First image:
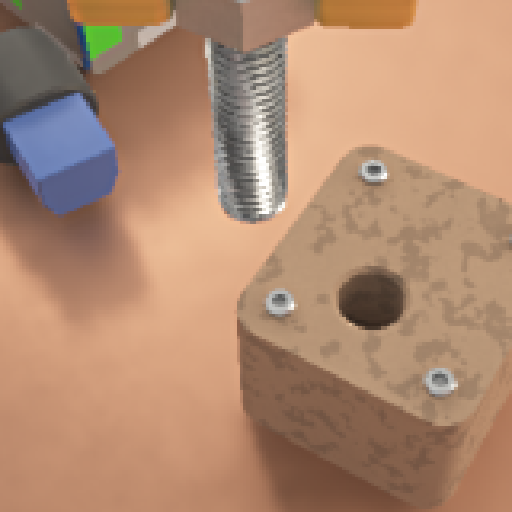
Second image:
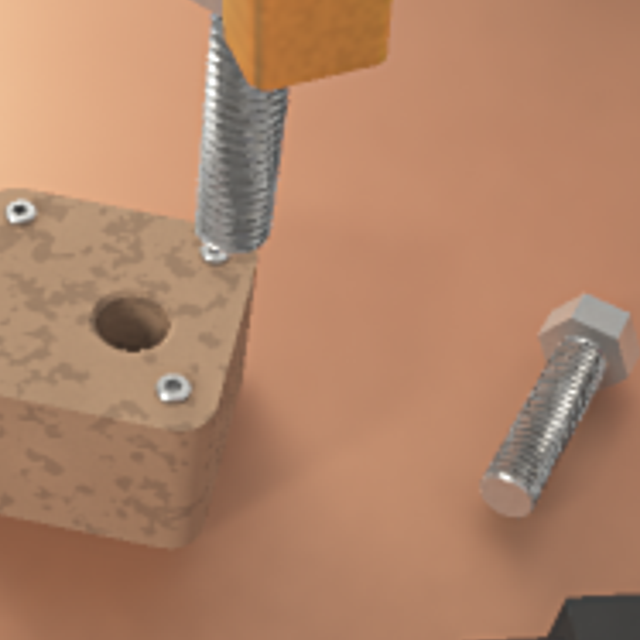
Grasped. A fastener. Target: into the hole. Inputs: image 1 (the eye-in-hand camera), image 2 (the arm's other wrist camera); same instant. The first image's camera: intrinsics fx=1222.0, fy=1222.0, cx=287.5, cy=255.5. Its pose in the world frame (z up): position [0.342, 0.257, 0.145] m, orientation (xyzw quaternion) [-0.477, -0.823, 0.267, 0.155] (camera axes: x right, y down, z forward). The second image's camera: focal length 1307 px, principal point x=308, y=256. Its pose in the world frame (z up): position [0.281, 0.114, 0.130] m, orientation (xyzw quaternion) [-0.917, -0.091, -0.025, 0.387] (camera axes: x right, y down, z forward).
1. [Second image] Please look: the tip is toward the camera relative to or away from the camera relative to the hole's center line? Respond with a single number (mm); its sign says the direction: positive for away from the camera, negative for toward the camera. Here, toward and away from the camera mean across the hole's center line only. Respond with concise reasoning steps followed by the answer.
The second image: tip at x=232, y=229, hole at x=133, y=320
The first image: tip at x=252, y=197, hole at x=371, y=297
Let g be the gap along the axis, d the offset away from the second image's camera, and s the offset to the right in the second image
s ≈ 10.4 mm
In the second image it looks 9.5 mm out along the axis: 0.67 g + 0.74 d - 0.04 s = 9.5
In the first image it looks -14.4 mm across the axis (right is positive): 0.97 d - 0.23 s = -14.4
Solving: g = 28.5 mm, d = -12.4 mm
=> -12.4
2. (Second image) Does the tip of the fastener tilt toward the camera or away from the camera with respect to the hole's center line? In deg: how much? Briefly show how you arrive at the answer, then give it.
Tip at x=232, y=229
10 mm back along its center line: x=240, y=155
If it were straight, that would be at x=240, y=155
The difference has a component of 0.0 px toward the camera
At about 6.69 px/mm, that's 0.0 / 6.69 = 0.0 mm
Its upper end leans asin(0.0 / 10) = 0° that way
=> 0°
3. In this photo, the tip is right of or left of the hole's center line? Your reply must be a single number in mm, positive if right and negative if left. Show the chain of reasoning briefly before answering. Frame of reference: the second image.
Tip at x=232, y=229, hole at x=133, y=320
Gap along the axis ≈ 28.4 mm
Pushed straight in, it lands at x=214, y=403
Its miss has a component of 86.4 px right
Scale that way ≈ 8.31 px/mm
Offset = 86.4 / 8.31 = 10.4 mm
=> 10.4
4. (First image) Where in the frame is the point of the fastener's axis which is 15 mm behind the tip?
x=249, y=106
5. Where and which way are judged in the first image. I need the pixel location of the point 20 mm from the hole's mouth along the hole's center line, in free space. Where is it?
x=380, y=205
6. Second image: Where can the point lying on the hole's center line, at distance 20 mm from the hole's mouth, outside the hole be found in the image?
x=137, y=201
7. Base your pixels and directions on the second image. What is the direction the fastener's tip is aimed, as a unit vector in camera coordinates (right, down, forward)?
[-0.12, 0.71, 0.70]
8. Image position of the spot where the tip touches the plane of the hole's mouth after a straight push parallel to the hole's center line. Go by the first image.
x=257, y=332
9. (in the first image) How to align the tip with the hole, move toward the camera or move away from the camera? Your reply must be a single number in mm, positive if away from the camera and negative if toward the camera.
6.1
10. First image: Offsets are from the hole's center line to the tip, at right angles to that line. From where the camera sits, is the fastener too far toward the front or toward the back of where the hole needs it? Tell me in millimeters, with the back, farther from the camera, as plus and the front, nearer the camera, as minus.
-6.1 mm
